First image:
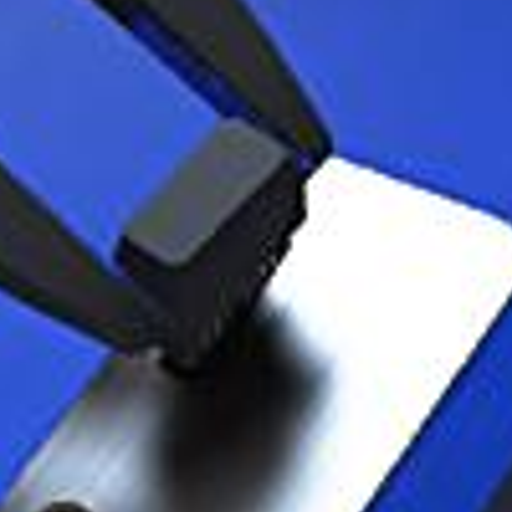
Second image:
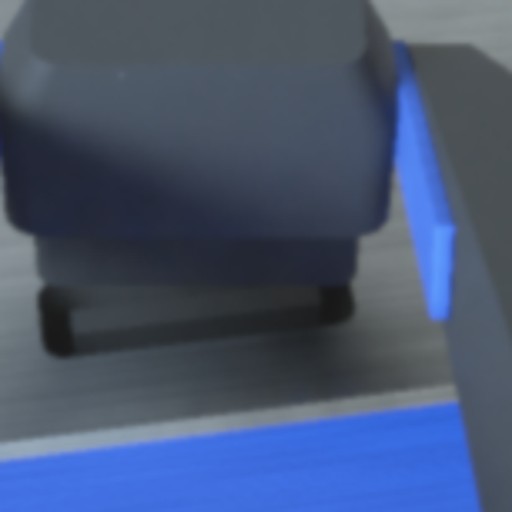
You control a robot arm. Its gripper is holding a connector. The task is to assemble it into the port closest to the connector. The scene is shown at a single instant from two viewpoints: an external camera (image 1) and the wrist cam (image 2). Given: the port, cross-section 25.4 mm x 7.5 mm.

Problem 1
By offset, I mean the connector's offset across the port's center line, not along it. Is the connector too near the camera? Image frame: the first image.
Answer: Yes

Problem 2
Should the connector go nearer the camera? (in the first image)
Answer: No

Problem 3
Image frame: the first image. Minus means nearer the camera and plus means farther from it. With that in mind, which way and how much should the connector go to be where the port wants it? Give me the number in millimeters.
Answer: +1.2 mm

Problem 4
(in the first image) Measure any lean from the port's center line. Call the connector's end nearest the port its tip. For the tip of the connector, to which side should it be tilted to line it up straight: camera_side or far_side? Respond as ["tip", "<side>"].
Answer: ["tip", "camera_side"]

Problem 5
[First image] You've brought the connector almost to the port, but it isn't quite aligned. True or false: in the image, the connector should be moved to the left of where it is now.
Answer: True

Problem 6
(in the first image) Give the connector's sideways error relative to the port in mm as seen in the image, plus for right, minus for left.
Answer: +0.7 mm

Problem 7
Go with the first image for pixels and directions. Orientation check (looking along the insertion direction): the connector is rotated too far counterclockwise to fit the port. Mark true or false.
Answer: False

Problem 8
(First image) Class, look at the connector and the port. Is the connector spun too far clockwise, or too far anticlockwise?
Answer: clockwise

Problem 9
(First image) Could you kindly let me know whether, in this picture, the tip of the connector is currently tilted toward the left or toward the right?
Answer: The tip is tilted toward the left.

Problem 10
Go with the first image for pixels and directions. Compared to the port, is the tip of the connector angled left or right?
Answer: Left.
